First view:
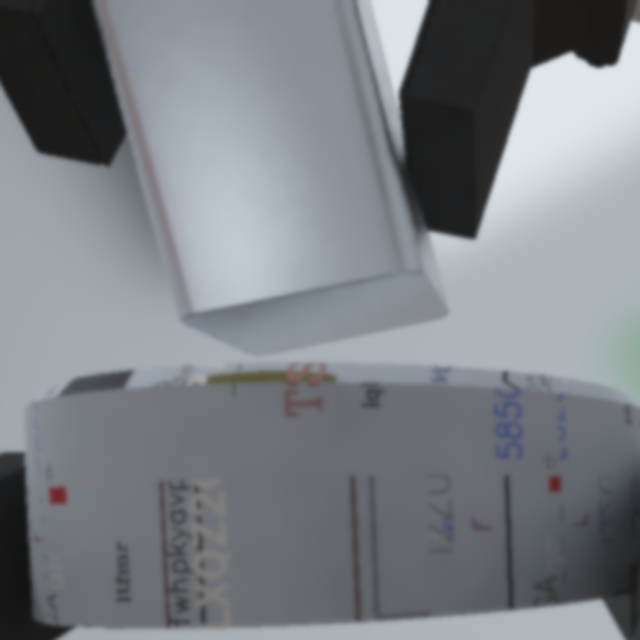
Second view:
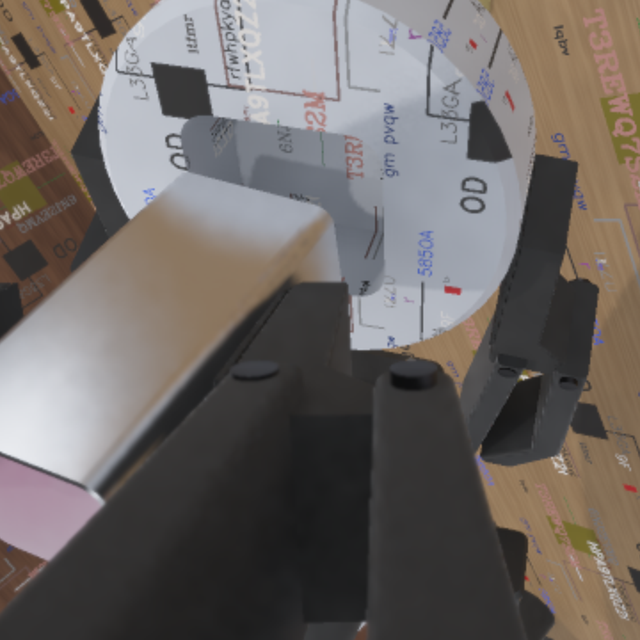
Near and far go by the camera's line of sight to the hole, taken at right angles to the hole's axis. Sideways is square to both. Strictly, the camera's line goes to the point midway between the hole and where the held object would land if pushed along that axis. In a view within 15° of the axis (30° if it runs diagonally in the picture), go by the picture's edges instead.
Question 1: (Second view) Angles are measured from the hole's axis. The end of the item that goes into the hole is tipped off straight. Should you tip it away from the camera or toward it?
away
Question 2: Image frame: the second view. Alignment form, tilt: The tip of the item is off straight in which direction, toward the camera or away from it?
The tip is off straight by 7° toward the camera.
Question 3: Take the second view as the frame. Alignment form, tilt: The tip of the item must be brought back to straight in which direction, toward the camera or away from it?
The tip must be brought back 7° away from the camera.
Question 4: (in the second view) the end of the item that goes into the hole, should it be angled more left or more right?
left
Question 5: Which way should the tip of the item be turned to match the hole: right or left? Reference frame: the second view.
Left
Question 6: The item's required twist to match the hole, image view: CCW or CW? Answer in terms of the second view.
CW
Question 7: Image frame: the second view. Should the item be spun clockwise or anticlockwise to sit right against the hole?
clockwise
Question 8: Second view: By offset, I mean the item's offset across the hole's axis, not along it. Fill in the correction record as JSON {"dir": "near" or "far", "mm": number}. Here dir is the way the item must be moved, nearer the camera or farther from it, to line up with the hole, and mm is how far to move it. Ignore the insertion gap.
{"dir": "near", "mm": 1.3}
